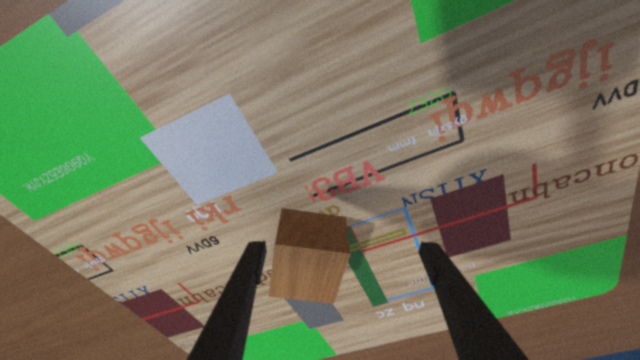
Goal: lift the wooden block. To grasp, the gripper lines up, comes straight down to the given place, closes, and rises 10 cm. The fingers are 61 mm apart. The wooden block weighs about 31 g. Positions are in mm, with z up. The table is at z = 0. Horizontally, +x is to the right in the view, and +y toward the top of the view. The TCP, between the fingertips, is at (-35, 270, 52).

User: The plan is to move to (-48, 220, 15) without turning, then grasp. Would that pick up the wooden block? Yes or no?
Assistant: Yes

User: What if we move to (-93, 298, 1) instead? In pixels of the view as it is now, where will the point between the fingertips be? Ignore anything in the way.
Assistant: (221, 131)

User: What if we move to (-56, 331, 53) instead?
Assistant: (276, 92)

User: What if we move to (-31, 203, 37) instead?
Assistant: (341, 310)

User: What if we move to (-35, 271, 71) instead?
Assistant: (347, 284)
